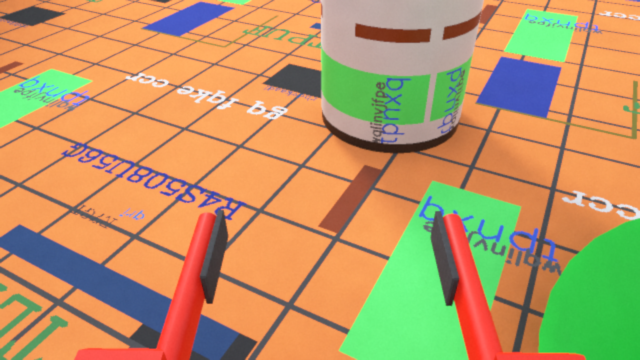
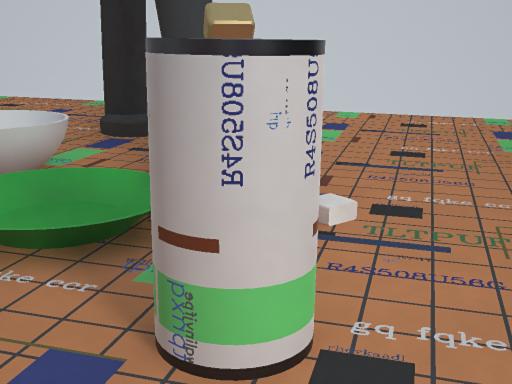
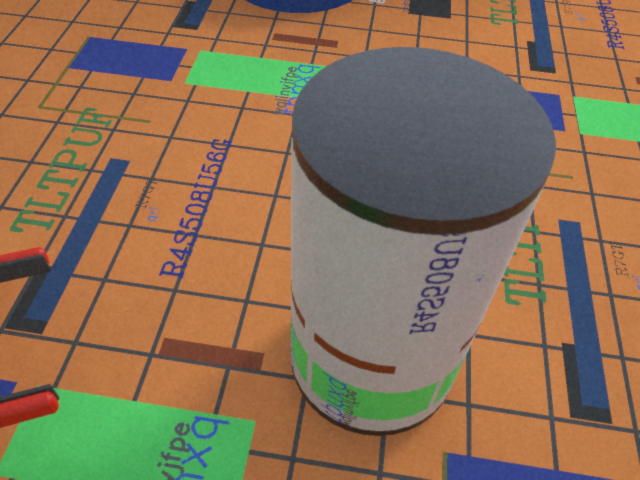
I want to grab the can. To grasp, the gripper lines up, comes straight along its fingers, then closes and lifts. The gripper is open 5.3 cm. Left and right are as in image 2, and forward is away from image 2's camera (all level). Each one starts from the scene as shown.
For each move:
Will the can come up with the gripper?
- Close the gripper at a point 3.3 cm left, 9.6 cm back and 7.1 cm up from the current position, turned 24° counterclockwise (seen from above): No.
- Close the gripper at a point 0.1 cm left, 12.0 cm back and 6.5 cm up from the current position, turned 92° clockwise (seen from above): No.
